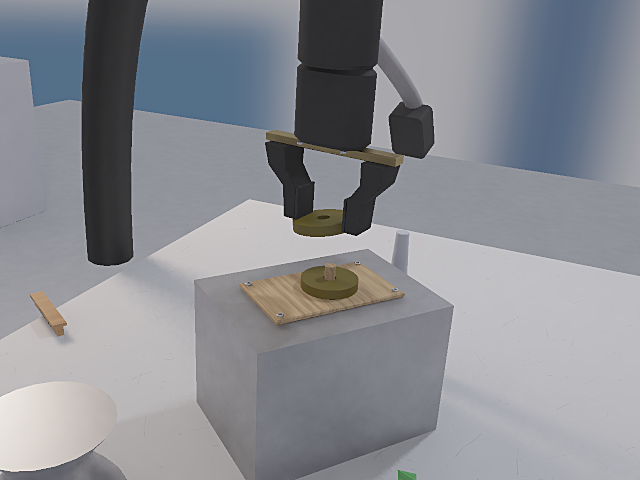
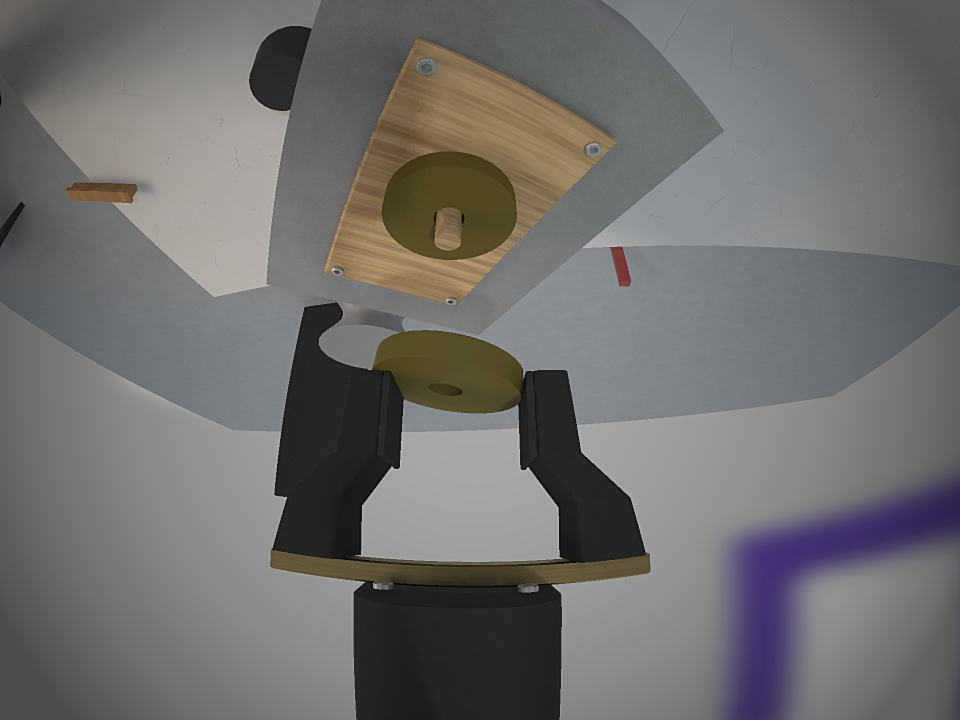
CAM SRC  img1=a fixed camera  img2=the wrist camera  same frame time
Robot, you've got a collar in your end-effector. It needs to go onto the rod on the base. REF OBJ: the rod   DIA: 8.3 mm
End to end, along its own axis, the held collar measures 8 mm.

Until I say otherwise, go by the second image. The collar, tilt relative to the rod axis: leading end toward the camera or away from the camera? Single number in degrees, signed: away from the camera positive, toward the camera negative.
-1
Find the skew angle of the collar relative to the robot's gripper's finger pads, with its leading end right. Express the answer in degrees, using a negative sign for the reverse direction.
8
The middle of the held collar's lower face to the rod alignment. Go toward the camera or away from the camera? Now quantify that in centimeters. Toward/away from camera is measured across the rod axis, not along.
Toward, 1.49 cm
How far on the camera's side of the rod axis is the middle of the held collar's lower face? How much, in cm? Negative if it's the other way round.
-1.49
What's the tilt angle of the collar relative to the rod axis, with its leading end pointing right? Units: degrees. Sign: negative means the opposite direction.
8
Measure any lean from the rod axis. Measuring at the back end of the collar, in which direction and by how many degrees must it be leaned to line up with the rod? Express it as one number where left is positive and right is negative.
-8°
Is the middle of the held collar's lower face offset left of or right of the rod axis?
Right
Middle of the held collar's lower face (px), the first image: [323, 227]
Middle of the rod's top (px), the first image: [330, 265]
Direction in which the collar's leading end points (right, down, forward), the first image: [0.07, 0.95, 0.31]
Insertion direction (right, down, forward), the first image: [-0.05, 0.92, 0.38]
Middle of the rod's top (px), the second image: [447, 242]
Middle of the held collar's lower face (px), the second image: [449, 366]
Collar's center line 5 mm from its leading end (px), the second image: [447, 381]
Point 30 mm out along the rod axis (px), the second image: [443, 325]
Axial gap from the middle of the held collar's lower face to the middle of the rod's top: 3.54 cm
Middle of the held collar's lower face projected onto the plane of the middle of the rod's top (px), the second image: [453, 270]
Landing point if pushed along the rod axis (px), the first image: [321, 272]
